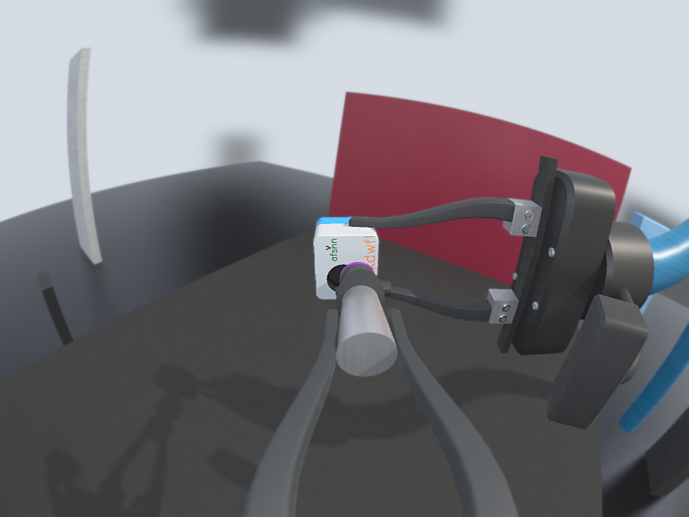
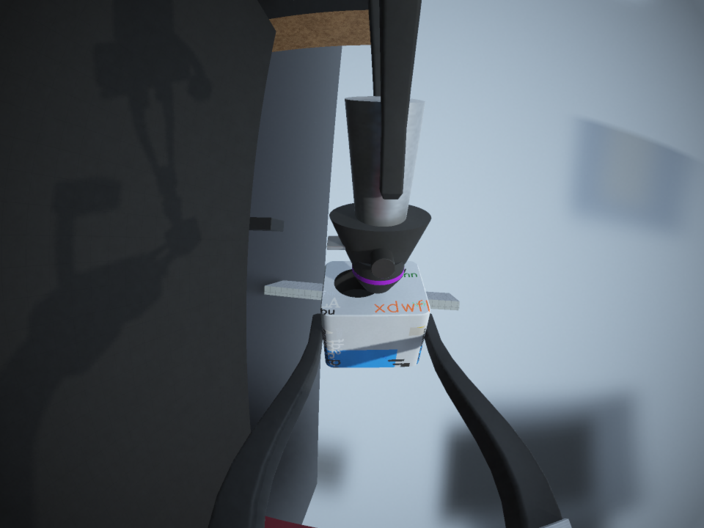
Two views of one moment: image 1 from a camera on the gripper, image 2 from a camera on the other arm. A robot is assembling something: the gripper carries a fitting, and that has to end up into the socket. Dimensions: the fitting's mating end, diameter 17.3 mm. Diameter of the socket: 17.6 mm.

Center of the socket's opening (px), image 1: [343, 279]
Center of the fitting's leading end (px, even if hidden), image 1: [356, 271]
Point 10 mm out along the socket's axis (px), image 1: [343, 289]
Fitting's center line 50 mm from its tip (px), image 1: [364, 335]
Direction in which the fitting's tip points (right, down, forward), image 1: [-0.02, -0.43, 0.90]
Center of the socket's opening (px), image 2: [357, 282]
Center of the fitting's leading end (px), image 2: [377, 284]
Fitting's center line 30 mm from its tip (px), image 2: [381, 204]
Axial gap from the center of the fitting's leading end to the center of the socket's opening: 4.2 mm
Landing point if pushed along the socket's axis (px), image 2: [376, 294]
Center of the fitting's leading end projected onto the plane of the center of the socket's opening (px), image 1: [356, 267]

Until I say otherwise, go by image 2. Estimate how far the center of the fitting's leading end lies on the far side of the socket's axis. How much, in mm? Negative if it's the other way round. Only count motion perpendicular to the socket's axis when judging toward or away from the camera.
-6.4
